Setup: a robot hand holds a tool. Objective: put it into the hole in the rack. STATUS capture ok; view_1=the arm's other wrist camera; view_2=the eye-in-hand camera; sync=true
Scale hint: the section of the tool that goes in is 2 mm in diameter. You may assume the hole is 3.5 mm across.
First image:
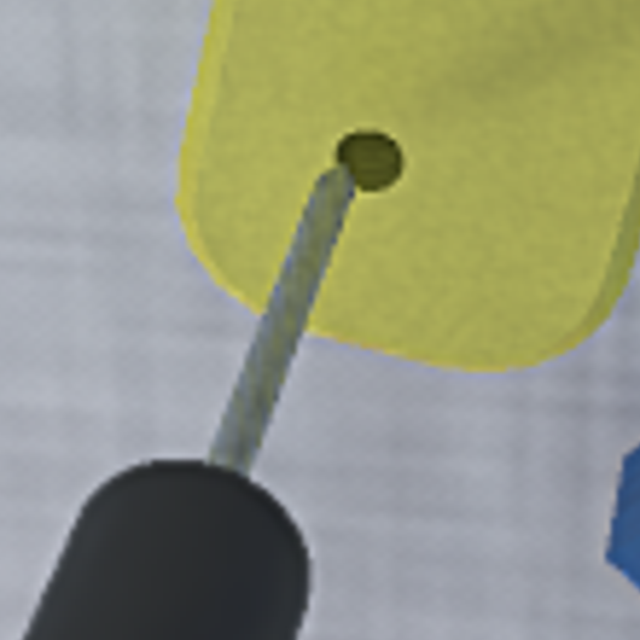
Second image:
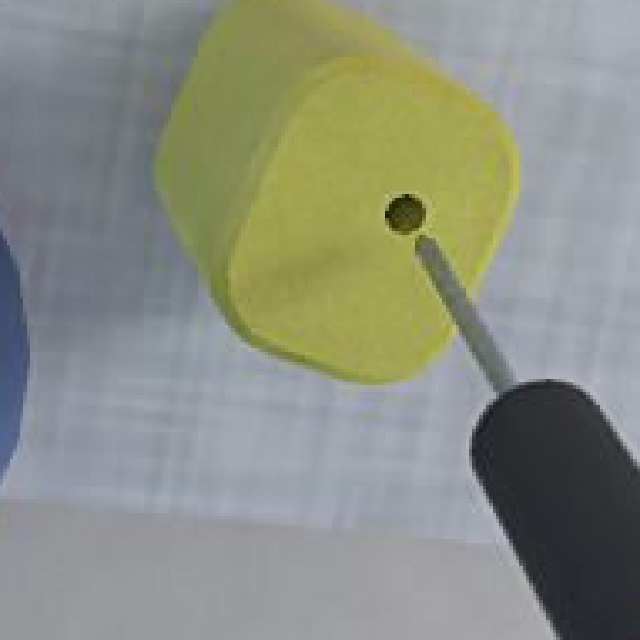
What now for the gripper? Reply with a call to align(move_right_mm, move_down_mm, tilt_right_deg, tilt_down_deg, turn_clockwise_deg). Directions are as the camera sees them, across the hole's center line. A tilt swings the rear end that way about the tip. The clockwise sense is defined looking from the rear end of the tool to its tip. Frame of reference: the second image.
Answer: align(-0.6, -1.3, 2, -6, 0)
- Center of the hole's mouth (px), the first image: [369, 161]
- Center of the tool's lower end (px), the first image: [343, 165]
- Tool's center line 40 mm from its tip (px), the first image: [191, 561]
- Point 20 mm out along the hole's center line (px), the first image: [301, 377]
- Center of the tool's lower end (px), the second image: [419, 235]
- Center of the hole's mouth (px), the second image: [405, 214]
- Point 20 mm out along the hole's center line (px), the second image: [464, 277]
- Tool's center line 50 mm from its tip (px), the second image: [575, 507]
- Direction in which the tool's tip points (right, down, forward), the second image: [-0.29, -0.39, 0.87]
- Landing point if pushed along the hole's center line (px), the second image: [412, 228]
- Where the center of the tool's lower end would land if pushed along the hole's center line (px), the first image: [351, 140]
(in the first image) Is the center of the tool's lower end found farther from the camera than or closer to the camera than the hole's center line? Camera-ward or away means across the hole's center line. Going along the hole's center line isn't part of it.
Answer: Closer
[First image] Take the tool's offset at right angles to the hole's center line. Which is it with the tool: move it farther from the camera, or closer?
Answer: Move it farther from the camera, 1 mm.
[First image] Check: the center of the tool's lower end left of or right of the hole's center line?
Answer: Left
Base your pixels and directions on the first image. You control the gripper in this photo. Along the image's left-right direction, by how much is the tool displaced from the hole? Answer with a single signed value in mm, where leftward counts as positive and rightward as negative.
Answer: +1 mm
